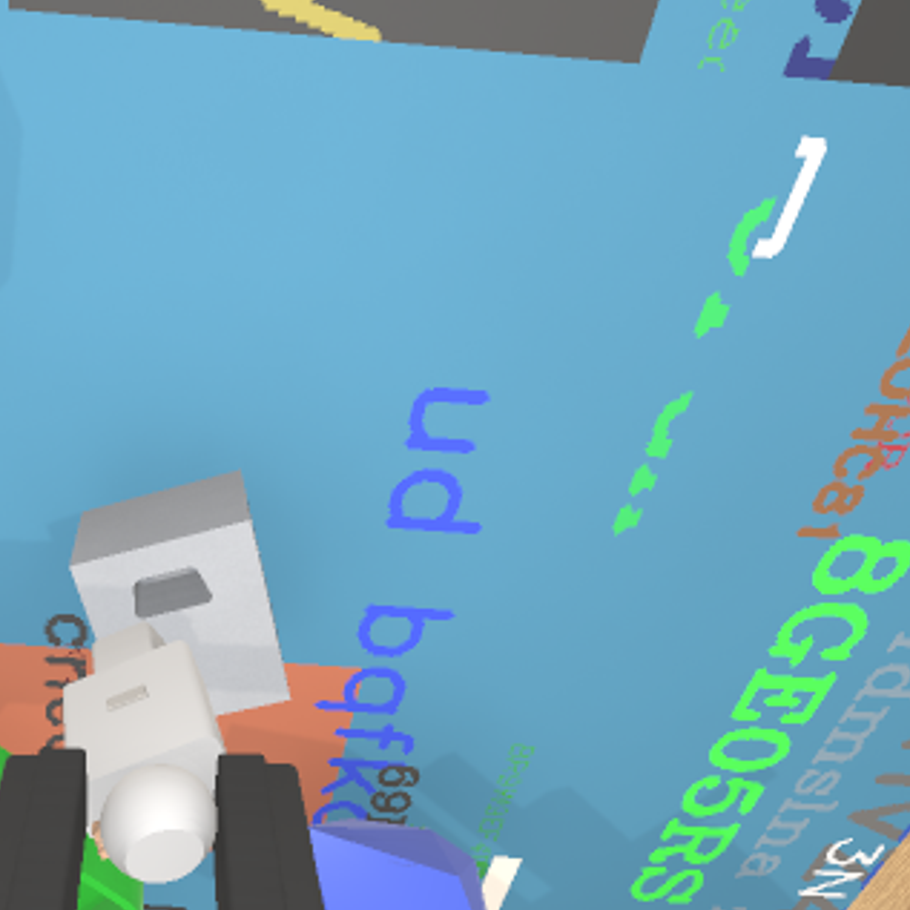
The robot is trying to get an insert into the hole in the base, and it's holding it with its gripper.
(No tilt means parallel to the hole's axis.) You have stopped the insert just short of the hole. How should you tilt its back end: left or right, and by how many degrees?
Left, 8°
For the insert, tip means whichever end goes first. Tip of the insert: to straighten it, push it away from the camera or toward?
Toward
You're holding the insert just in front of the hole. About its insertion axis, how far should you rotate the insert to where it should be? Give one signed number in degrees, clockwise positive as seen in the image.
+6°
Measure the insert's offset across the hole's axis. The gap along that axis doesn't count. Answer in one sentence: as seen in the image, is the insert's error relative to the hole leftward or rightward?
Its error is leftward.
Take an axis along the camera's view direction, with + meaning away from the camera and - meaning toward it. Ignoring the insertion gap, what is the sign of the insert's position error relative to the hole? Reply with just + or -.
+
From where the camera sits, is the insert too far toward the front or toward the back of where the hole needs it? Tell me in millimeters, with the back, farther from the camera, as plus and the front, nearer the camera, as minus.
+5.0 mm
